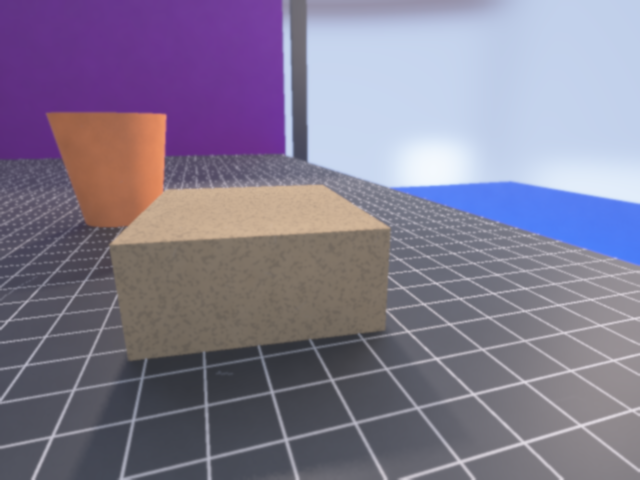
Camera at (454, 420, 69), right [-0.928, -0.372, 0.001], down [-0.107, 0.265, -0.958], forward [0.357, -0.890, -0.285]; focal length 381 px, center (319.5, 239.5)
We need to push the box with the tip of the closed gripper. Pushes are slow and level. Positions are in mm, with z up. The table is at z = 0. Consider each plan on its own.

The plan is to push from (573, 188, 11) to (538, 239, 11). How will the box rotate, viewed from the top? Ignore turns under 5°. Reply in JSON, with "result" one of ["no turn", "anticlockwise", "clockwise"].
{"result": "clockwise"}

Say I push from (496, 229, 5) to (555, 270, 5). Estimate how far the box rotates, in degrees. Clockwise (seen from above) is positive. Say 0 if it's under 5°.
-35

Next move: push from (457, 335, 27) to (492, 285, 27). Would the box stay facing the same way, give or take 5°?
No

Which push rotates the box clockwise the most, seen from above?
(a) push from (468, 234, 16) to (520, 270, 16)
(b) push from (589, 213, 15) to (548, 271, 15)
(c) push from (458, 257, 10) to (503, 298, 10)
(c)
